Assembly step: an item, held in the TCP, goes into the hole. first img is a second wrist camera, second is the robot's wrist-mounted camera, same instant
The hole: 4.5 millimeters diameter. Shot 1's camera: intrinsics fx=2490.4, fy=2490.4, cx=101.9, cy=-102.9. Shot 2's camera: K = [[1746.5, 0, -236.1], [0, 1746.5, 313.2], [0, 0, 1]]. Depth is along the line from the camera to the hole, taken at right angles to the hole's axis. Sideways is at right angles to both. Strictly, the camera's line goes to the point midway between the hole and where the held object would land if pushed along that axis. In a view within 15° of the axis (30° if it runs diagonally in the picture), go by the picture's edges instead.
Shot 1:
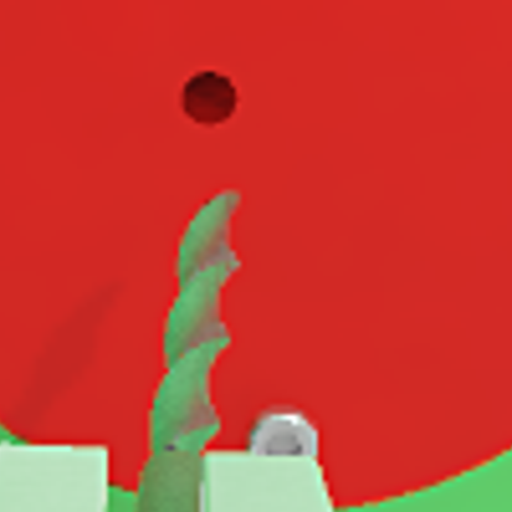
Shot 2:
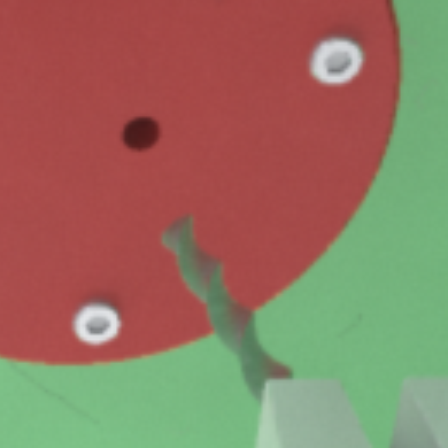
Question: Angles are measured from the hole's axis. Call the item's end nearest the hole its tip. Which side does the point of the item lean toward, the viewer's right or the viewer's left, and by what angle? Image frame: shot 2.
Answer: The viewer's left, 5°
